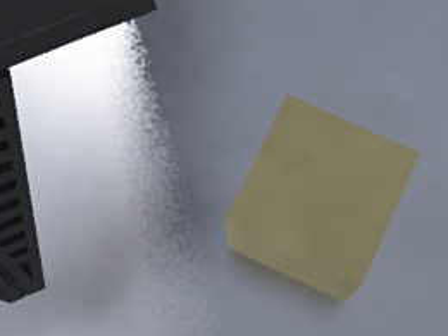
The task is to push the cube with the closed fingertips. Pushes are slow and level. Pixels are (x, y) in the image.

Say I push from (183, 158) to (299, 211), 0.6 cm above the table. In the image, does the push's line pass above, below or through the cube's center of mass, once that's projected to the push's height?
Through it

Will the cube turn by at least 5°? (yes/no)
no
